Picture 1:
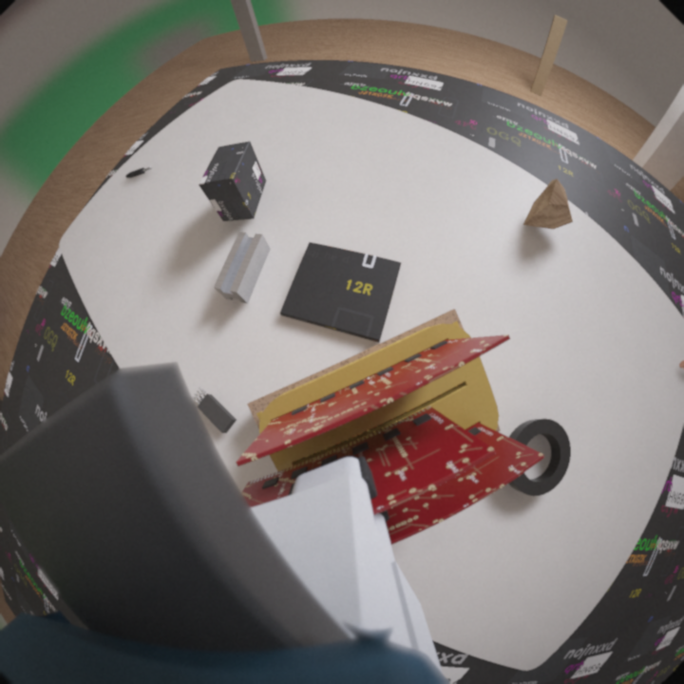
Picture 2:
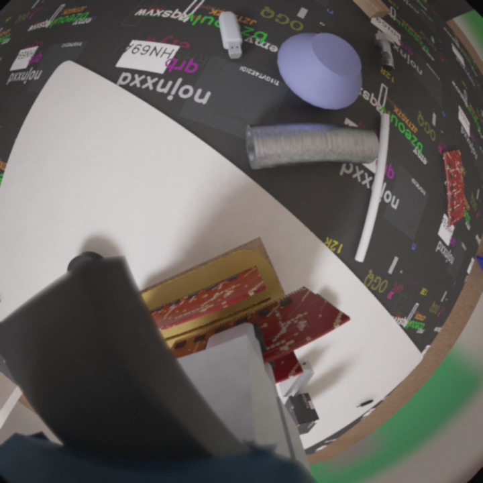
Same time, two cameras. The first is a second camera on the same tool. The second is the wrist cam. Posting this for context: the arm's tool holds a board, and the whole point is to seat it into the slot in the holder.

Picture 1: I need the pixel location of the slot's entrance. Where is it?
[381, 426]
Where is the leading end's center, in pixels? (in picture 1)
[336, 450]
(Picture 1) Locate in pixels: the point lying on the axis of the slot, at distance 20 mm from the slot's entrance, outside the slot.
[389, 438]
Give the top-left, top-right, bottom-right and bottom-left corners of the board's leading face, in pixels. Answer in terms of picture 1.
[252, 480], [425, 407], [426, 410], [253, 482]
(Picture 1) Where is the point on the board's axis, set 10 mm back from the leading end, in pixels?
[336, 458]
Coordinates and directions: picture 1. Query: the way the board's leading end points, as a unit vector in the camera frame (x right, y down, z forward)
[0.00, 0.00, 1.00]
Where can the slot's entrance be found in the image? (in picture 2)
[207, 324]
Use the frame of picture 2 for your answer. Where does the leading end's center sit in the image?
[238, 317]
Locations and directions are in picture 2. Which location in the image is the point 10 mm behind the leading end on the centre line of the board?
[238, 323]
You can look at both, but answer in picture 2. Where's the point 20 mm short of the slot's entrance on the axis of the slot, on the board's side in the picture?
[202, 337]
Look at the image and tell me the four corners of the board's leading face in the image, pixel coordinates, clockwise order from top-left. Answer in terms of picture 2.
[178, 338], [300, 287], [301, 289], [179, 340]
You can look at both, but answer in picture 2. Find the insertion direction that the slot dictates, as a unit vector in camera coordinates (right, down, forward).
[0.01, -0.02, 1.00]
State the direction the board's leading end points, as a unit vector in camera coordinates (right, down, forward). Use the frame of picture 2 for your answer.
[0.00, 0.00, 1.00]
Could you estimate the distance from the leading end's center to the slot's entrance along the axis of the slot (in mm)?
7.3 mm
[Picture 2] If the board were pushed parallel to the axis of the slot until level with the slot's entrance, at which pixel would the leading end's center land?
[238, 313]
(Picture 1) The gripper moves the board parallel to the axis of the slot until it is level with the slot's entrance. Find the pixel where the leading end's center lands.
[336, 445]
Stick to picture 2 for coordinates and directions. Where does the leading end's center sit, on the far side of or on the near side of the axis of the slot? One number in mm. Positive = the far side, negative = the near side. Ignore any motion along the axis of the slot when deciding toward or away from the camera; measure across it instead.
-13.5
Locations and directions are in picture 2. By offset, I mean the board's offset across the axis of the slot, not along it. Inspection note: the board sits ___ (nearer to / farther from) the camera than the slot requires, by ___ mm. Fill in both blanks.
Nearer to, 13.5 mm
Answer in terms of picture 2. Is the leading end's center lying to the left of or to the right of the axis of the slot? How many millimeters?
Right, 19.3 mm
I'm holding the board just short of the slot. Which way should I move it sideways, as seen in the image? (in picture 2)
Left.
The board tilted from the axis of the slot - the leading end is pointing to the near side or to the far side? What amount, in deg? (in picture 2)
Far side, 1°
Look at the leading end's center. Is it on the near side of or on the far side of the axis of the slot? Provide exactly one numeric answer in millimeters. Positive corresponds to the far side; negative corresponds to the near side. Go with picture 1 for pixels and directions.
2.7
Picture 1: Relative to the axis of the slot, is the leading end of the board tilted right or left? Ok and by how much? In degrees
Right, 1°
